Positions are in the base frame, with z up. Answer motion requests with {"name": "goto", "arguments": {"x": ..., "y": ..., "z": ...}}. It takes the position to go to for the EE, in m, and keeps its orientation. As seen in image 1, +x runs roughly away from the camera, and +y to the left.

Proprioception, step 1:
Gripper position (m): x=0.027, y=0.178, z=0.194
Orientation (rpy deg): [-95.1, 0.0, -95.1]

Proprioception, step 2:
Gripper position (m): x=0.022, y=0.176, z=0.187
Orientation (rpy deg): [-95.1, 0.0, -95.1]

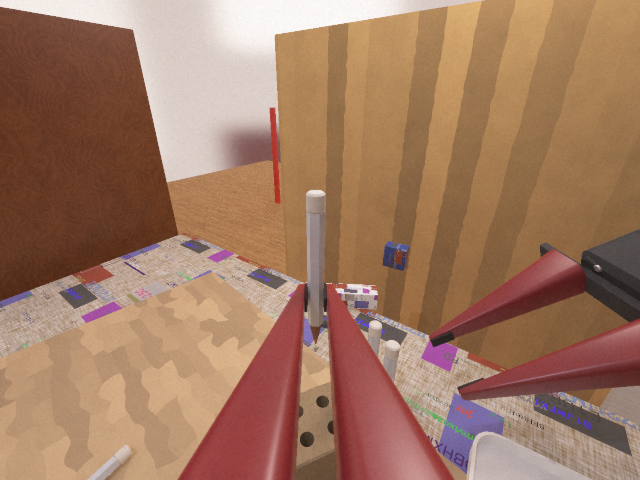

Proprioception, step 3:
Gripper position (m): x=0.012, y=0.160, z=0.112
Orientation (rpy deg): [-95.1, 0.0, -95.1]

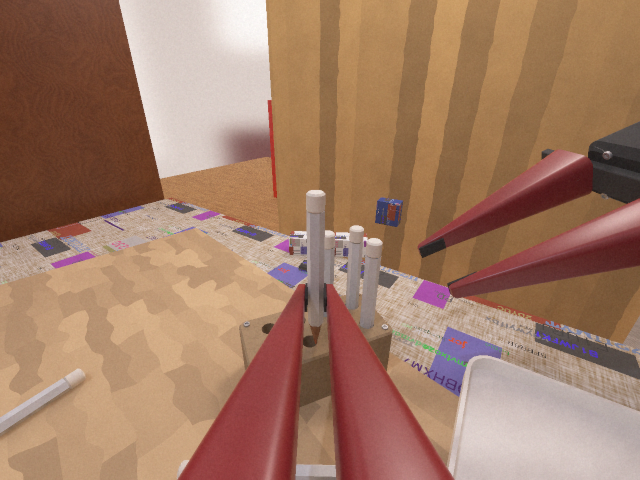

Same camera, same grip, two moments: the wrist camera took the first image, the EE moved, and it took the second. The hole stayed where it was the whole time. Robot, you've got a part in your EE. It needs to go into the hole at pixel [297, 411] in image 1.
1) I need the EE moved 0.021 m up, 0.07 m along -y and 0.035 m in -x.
{"name": "goto", "arguments": {"x": -0.023, "y": 0.090, "z": 0.133}}
